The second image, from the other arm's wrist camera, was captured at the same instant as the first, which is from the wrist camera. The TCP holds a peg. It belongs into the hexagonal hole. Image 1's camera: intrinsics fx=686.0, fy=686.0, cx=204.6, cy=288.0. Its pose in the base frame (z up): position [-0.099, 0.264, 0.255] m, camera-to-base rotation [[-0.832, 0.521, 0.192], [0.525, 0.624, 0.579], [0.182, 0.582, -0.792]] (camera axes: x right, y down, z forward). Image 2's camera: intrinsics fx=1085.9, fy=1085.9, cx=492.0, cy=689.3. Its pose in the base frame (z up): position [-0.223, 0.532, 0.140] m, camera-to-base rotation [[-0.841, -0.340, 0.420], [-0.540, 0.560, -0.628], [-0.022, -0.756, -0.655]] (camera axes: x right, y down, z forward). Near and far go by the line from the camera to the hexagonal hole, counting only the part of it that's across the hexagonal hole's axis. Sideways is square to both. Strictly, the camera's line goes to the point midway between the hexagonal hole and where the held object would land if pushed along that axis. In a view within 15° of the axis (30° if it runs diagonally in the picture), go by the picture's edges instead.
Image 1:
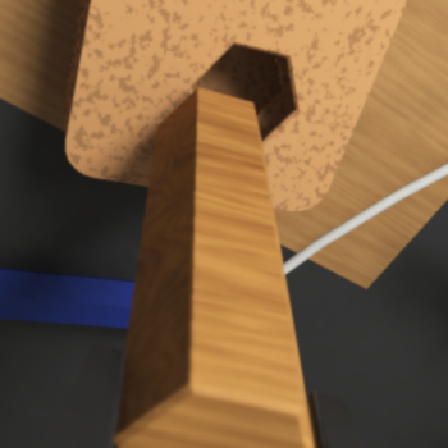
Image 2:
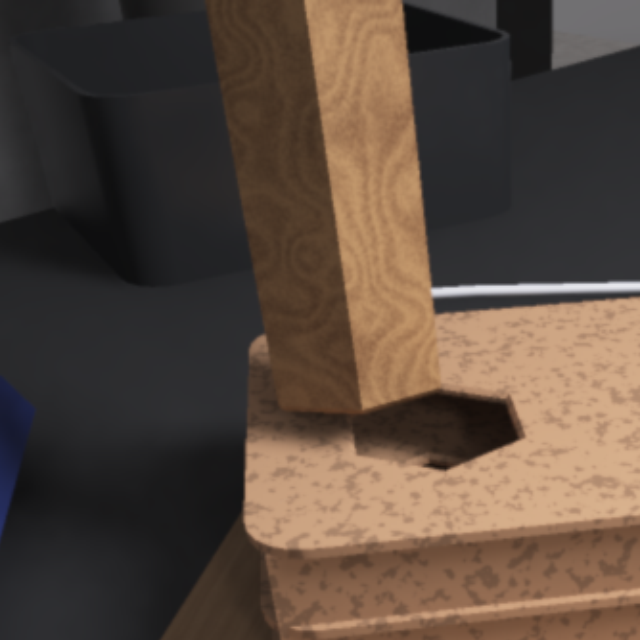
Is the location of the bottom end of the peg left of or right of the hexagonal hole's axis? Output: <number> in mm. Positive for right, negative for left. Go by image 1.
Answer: -16.3
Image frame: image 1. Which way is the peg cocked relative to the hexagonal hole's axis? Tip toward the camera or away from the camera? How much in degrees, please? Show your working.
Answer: Tip at [211, 138]
50 mm back along its center line: [213, 208]
If it were straight, that would be at [245, 210]
The difference has a component of 15.5 px toward the camera
At about 2.99 px/mm, that's 15.5 / 2.99 = 5.2 mm
Its back end leans asin(5.2 / 50) = 6° that way, so its tip points away from the camera
So: Away, 6°
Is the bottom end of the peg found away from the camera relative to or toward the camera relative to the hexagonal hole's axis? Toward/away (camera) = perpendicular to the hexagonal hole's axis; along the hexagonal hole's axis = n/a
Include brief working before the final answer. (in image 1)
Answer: Image 1: tip at [211, 138], hexagonal hole at [245, 99]
Image 2: tip at [359, 390], hexagonal hole at [433, 422]
Let g be the gap along the axis, d the offset away from image 1's camera, and s the offset to the right in image 1
s ≈ -16.3 mm
In image 1 it looks 4.4 mm out along the axis: 0.42 g + 0.9 d + 0.07 s = 4.4
In image 2 it looks 7.3 mm out along the axis: 0.89 g - 0.34 d - 0.3 s = 7.3
Solving: g = 4.3 mm, d = 4.2 mm
So: Away
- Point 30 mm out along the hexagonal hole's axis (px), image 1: [268, 135]
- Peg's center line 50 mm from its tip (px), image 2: [321, 122]
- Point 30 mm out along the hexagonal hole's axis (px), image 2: [424, 276]
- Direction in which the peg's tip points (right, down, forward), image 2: [0.08, 0.86, 0.51]
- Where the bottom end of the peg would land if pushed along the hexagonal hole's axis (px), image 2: [361, 409]
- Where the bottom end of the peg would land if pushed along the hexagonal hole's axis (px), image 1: [209, 133]
